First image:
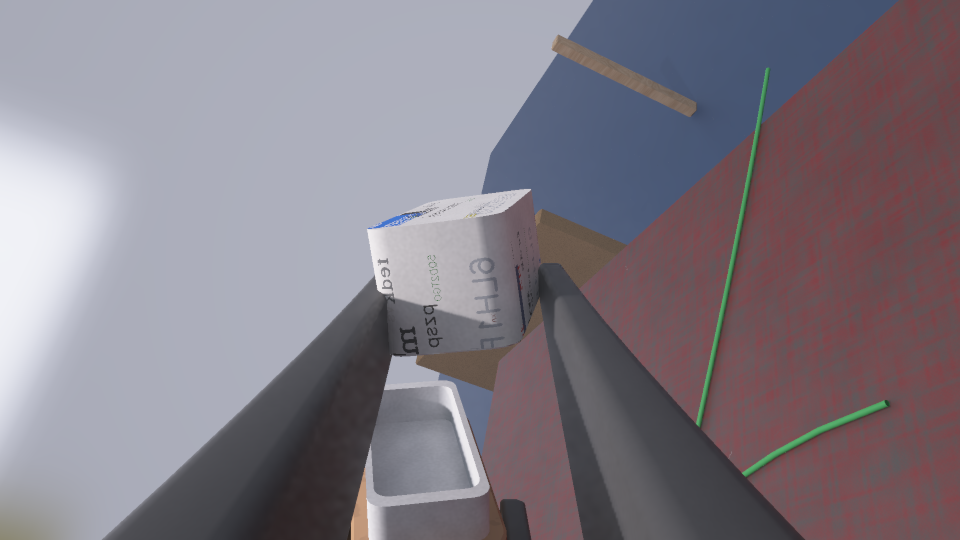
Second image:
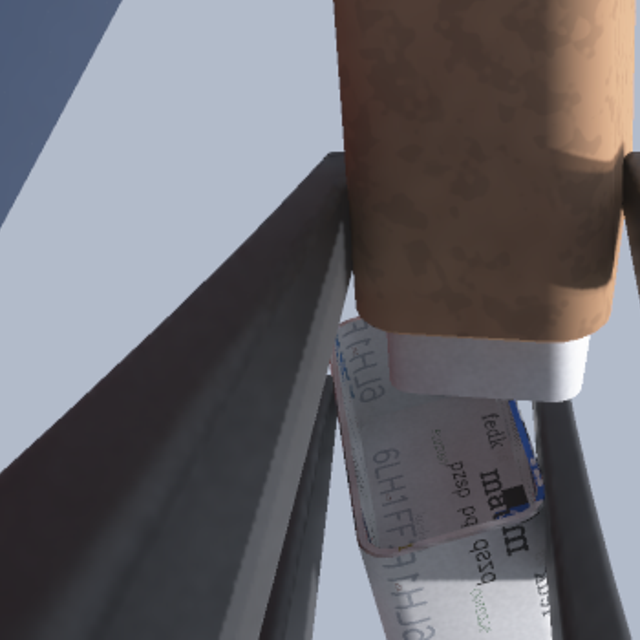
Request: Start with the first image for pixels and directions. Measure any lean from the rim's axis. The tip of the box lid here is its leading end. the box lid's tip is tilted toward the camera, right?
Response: yes
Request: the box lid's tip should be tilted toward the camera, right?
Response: no
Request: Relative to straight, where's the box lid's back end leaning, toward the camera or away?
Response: It's leaning away from the camera.
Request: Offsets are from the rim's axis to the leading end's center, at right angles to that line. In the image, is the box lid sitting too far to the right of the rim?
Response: Yes
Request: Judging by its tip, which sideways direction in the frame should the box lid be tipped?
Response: Left
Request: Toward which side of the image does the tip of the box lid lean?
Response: Right
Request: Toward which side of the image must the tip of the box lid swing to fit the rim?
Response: Left
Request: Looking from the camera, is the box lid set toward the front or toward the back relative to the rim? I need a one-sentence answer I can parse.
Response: It is set toward the back.
